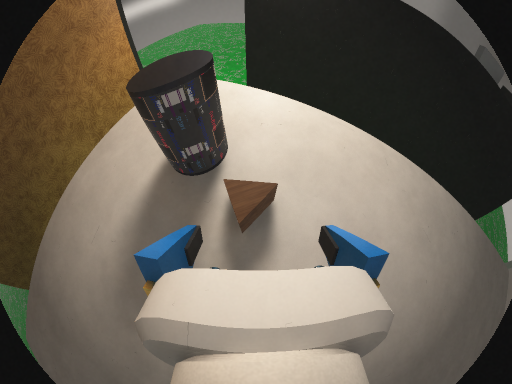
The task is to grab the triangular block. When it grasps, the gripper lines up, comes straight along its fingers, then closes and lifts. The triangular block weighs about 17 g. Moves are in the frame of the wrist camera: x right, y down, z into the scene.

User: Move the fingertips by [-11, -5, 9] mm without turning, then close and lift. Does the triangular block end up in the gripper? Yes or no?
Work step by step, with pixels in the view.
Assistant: Open fingertips: [191, 223] and [301, 224]
Their height above the table: 38 mm
Way in: clear.
Between the pads: nothing. They close 4 mm short of it.
Answer: No
